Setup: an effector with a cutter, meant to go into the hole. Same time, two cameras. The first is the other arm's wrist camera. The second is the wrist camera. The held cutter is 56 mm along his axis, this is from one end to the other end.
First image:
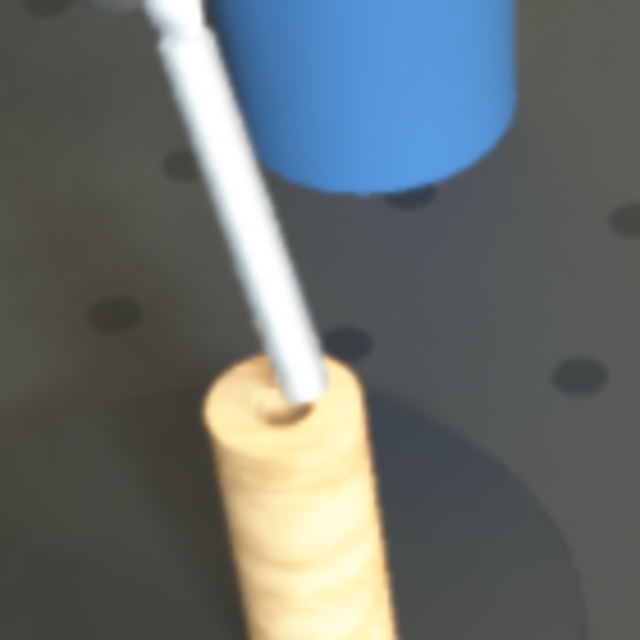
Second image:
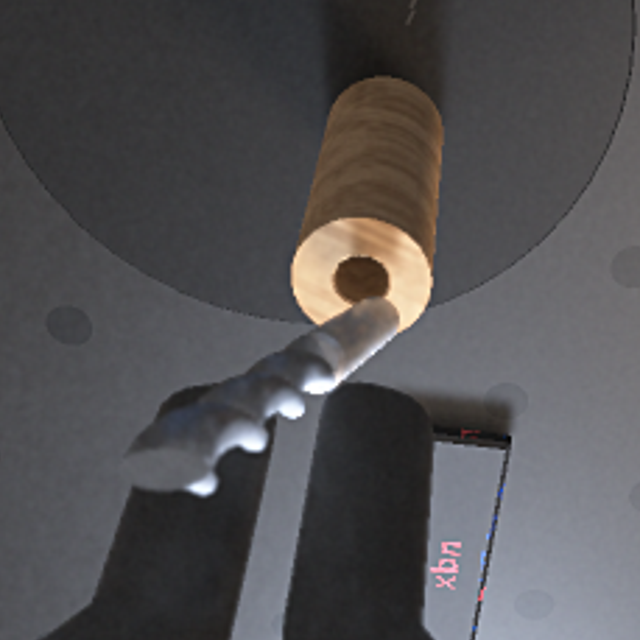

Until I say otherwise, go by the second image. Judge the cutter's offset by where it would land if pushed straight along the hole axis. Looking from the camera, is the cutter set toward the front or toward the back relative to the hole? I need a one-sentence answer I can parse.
It is set toward the back.

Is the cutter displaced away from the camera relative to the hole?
Yes

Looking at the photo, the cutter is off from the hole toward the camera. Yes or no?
No

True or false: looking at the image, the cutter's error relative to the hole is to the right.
True

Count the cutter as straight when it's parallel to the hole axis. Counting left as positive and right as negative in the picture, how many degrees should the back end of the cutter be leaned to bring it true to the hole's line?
-8°

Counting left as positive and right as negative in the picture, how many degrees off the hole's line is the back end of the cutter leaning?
8°

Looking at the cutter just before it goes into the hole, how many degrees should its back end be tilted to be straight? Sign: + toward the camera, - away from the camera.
-24°

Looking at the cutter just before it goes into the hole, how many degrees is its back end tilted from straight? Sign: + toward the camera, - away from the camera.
+24°
